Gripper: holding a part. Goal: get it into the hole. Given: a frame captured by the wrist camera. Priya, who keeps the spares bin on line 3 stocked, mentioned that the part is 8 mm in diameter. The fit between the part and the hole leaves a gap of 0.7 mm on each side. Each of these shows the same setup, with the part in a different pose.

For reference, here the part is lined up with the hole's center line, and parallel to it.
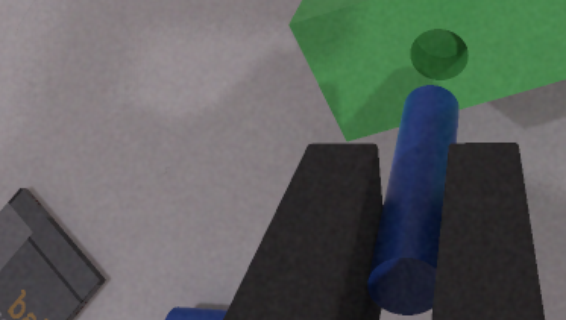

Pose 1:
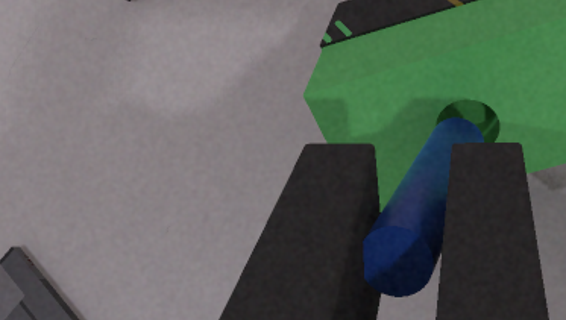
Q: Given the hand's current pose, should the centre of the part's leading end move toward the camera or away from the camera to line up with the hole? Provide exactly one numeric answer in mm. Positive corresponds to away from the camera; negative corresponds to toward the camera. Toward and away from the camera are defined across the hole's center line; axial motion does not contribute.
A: -1

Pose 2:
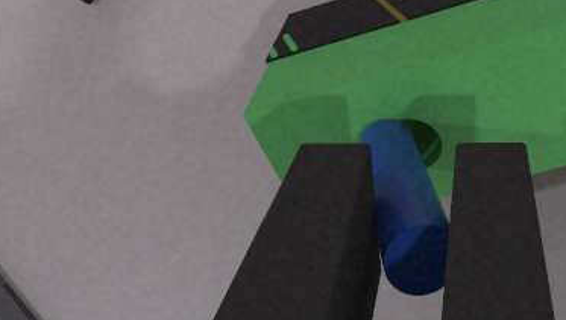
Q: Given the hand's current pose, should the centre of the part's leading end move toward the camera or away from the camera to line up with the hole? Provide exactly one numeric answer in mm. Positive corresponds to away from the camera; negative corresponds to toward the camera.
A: 1

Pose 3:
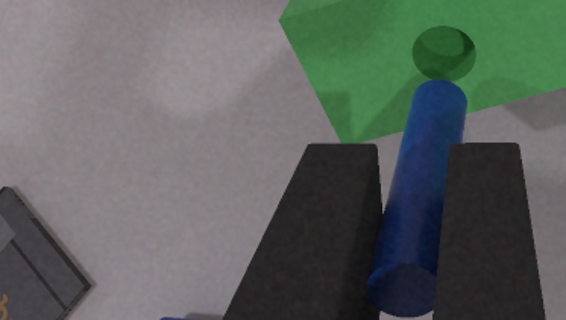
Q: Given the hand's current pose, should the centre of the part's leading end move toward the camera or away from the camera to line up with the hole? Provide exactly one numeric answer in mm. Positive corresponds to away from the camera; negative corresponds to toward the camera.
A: -5

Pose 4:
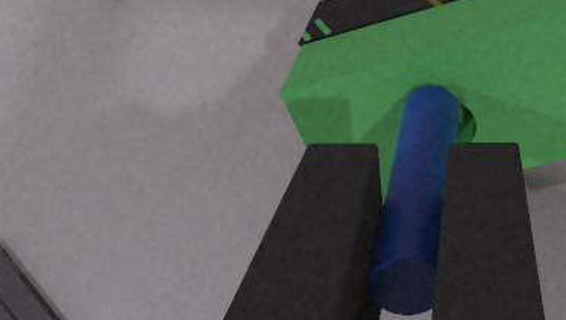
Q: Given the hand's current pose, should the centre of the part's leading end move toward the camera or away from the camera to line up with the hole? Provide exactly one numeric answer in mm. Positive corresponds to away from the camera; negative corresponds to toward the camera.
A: 4

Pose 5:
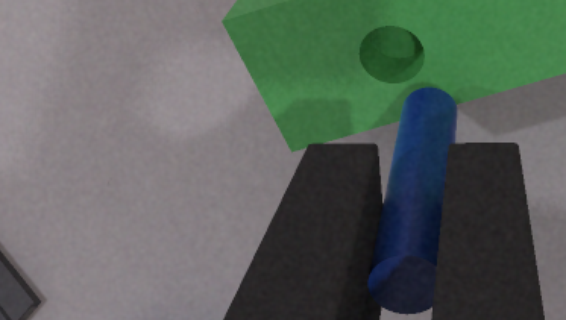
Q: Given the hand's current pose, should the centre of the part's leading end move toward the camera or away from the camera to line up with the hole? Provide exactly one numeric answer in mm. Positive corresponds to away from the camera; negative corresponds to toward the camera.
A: -6
